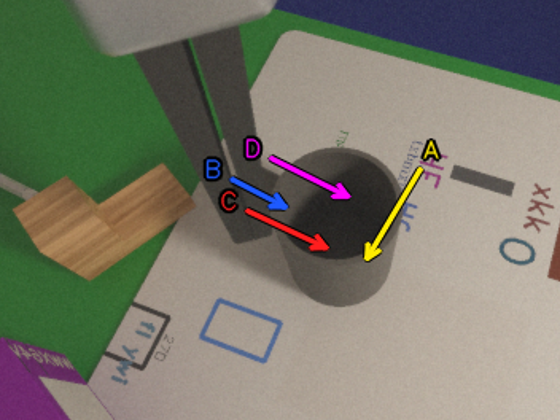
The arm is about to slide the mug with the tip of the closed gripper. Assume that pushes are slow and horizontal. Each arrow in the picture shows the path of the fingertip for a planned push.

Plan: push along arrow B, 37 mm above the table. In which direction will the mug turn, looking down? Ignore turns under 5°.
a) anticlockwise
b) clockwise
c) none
c
